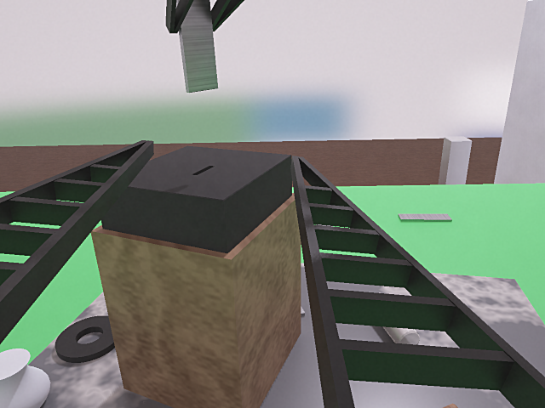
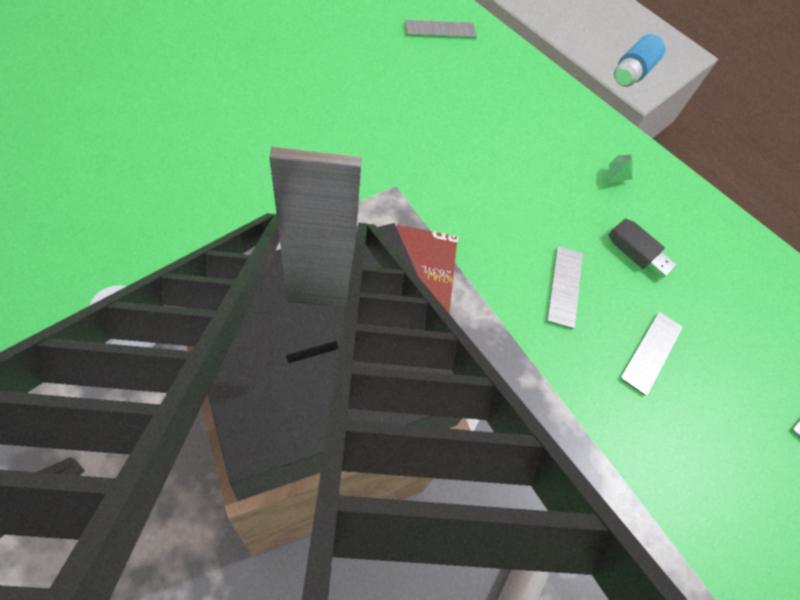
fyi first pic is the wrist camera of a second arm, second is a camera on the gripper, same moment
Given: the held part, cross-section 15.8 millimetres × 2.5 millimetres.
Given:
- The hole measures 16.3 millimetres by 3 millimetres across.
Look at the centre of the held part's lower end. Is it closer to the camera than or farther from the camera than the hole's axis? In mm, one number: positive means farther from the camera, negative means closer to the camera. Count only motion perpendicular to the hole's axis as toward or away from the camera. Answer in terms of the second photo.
-3.0
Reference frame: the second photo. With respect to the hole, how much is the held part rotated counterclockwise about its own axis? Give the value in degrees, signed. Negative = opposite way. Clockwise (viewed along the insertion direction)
-24
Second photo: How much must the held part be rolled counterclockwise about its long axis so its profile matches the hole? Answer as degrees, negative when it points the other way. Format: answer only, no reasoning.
24
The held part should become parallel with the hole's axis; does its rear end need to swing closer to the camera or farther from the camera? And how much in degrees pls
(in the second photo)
farther, 1 deg
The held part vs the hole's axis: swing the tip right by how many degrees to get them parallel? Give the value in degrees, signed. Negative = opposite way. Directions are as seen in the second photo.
-2
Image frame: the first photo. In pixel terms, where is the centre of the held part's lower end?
[202, 90]
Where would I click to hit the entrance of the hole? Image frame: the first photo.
[203, 170]
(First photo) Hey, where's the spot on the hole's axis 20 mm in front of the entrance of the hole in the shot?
[199, 130]
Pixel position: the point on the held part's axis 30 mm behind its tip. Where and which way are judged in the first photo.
[194, 19]
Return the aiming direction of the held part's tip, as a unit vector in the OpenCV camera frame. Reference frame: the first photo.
[0.04, 0.92, 0.39]
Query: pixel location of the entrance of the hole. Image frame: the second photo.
[312, 351]
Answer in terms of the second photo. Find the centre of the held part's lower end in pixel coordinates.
[320, 301]
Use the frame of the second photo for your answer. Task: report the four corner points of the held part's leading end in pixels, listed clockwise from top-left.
[289, 293], [352, 299], [351, 308], [287, 302]
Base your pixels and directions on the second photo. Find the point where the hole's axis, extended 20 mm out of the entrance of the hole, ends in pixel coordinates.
[313, 323]
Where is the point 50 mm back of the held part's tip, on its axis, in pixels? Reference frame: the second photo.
[316, 170]
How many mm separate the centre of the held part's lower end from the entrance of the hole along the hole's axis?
38.6 mm
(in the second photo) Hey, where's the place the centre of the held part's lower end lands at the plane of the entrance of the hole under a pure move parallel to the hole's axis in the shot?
[317, 361]
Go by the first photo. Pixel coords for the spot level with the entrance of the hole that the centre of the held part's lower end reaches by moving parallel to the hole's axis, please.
[209, 170]
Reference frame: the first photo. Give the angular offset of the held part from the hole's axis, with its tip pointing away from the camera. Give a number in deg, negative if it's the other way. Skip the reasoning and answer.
2
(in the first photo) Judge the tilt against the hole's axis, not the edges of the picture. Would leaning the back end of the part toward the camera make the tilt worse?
Yes
